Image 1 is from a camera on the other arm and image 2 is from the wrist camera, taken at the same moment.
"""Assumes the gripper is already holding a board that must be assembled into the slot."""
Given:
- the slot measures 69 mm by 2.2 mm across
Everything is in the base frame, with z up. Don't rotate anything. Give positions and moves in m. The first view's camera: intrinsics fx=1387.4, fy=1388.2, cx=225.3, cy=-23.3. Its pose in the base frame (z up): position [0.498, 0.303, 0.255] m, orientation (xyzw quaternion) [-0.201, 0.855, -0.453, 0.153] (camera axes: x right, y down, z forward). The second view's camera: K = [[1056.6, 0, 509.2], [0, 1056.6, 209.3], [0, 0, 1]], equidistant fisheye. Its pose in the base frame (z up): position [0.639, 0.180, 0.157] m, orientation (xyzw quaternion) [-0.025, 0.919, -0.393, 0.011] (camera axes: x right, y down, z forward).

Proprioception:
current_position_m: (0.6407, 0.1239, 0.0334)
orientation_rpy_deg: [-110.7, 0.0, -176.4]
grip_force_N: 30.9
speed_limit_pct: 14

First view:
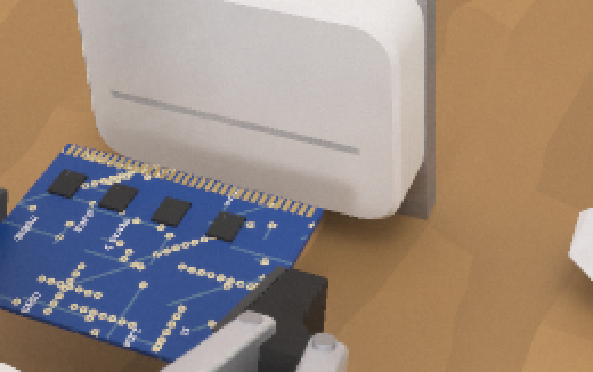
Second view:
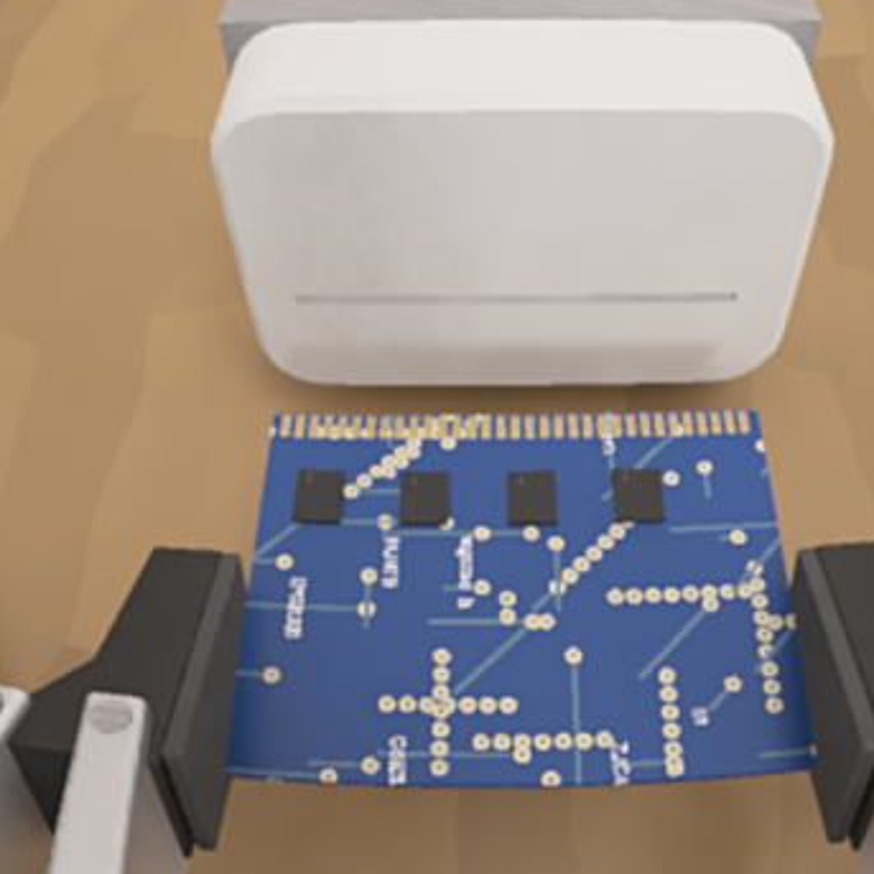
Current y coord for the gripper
0.1239 m
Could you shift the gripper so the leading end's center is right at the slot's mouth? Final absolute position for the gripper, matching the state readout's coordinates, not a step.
(0.6420, 0.1020, 0.0334)
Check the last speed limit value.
14%
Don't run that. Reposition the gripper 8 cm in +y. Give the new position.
(0.6407, 0.2039, 0.0334)
